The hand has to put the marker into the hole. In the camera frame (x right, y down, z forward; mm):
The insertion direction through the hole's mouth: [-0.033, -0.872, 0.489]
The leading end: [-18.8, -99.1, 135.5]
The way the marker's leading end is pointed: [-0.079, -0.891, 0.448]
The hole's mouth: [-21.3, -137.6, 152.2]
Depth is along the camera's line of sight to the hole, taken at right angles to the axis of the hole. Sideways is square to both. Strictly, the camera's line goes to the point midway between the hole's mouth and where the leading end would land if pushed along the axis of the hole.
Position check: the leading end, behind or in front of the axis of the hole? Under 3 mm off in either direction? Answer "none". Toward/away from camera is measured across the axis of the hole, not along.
behind
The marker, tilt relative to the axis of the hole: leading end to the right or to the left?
left
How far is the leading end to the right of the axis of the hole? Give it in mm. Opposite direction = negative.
+2.0
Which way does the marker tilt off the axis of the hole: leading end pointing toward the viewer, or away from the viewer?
toward
